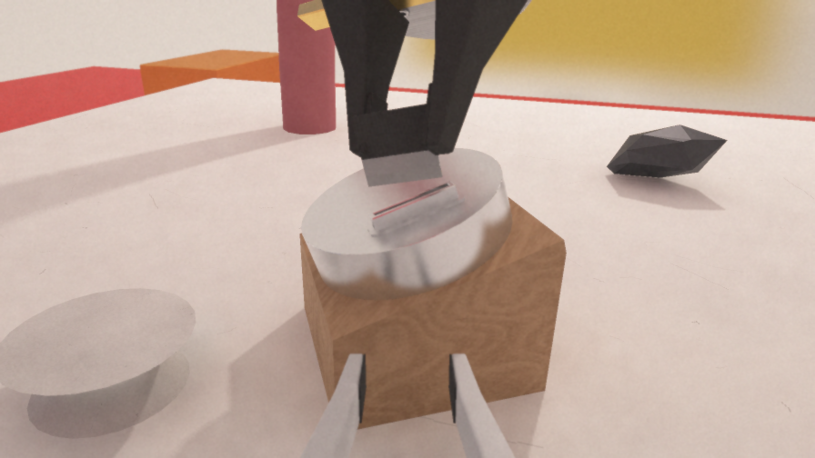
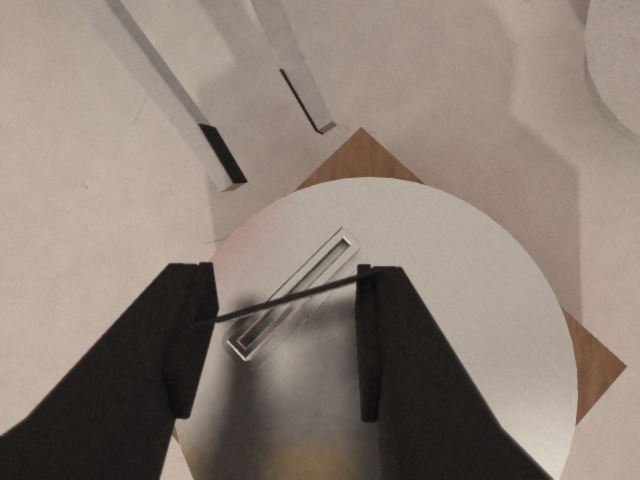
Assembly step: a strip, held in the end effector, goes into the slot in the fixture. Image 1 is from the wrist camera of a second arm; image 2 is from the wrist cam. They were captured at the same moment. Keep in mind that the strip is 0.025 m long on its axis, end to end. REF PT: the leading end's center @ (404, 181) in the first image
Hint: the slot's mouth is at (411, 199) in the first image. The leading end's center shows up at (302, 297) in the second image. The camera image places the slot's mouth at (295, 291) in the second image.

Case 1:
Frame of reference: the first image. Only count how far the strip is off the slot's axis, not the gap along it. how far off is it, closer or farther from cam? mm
farther, 2.5 mm
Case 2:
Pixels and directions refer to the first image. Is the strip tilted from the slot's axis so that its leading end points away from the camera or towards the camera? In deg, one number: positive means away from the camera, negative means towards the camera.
-4
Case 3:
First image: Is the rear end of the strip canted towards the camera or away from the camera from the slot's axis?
Away
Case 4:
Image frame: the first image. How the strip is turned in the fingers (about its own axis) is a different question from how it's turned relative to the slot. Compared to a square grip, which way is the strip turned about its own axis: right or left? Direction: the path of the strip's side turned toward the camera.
Right
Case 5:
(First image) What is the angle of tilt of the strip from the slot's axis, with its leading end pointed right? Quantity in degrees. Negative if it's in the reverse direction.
-4
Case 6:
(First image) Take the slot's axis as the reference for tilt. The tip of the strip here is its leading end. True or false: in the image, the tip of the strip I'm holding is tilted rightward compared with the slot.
False
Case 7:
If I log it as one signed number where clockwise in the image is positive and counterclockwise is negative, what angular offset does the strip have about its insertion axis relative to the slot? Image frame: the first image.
29°
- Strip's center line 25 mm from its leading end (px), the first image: (388, 111)
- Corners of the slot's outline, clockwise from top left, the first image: (373, 213), (447, 183), (449, 185), (374, 215)
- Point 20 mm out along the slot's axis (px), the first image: (394, 146)
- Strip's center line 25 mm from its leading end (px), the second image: (286, 297)
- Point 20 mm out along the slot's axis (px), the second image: (285, 276)
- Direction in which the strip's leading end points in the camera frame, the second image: [0.05, 0.12, 0.99]
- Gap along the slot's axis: 5.8 mm
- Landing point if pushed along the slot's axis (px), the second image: (304, 301)
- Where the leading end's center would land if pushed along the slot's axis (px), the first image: (409, 196)
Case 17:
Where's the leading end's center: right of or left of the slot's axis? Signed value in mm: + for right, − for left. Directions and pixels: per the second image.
1.7
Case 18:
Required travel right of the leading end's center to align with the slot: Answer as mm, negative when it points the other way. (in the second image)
-1.7
